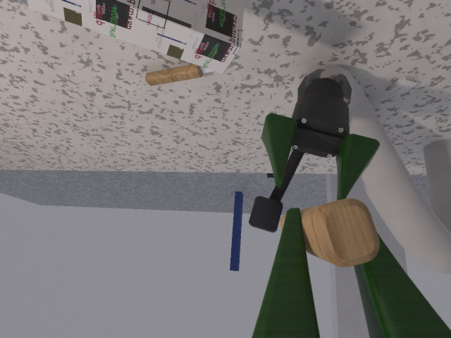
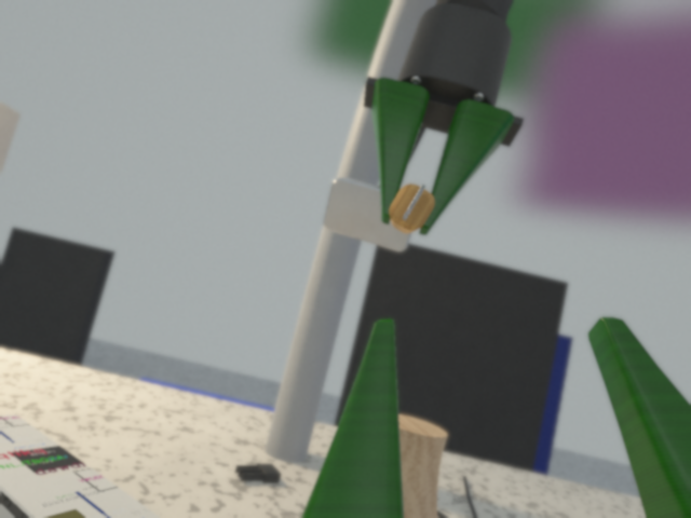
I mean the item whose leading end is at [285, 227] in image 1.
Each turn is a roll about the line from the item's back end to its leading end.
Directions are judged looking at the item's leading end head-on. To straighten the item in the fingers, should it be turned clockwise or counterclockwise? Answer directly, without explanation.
counterclockwise

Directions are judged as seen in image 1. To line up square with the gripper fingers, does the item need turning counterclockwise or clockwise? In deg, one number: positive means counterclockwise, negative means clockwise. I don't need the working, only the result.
-13

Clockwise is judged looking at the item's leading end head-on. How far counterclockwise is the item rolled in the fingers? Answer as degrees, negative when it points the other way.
-13
